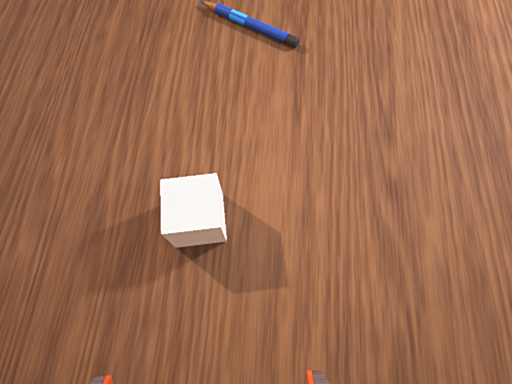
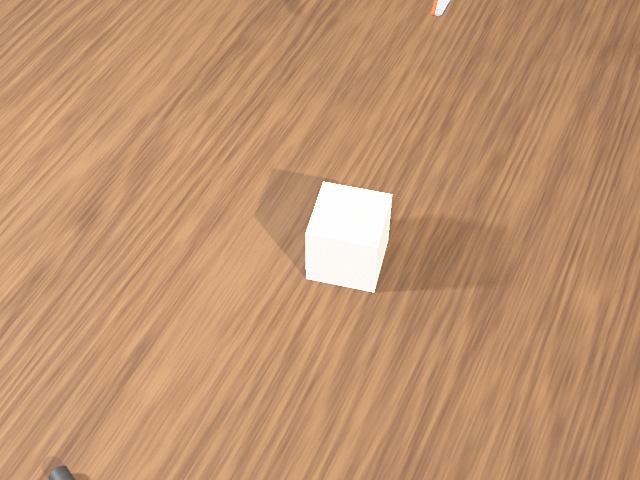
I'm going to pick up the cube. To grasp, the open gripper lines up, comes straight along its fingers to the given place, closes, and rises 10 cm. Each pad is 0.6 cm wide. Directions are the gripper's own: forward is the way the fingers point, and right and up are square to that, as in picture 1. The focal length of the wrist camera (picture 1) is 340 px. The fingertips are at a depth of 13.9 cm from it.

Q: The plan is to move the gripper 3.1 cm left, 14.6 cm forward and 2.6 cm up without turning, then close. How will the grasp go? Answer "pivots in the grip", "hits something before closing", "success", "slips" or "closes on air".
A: success
